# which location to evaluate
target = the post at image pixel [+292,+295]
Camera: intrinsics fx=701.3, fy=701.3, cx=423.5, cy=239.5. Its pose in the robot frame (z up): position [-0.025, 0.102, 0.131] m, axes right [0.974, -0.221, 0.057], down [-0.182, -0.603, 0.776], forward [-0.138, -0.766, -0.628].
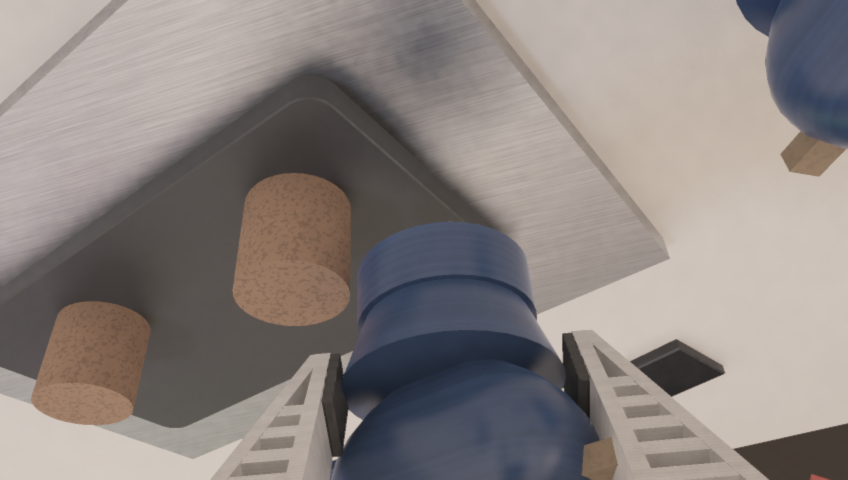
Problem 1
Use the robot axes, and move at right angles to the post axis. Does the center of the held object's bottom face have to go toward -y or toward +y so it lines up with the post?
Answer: +y

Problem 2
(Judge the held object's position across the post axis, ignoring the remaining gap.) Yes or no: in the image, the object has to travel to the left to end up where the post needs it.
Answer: Yes

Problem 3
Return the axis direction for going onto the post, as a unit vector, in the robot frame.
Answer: [0.00, 0.00, -1.00]

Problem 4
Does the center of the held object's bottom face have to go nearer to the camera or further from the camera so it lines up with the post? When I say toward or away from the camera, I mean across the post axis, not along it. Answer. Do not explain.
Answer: further

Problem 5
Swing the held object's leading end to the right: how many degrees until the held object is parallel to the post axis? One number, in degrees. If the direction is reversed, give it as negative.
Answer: 0

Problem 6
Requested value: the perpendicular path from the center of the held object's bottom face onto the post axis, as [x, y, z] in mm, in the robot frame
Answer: [-33.8, 2.5, 0.0]

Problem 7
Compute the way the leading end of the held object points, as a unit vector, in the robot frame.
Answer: [0.00, 0.00, -1.00]
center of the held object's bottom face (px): (443, 275)
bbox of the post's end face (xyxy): [232, 260, 349, 325]
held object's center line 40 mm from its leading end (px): (458, 453)
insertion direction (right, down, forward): [-0.06, -0.78, 0.63]

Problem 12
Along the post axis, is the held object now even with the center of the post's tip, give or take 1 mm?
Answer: yes
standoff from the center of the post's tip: 0.2 mm
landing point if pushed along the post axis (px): (442, 274)
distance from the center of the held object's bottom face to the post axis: 33.9 mm
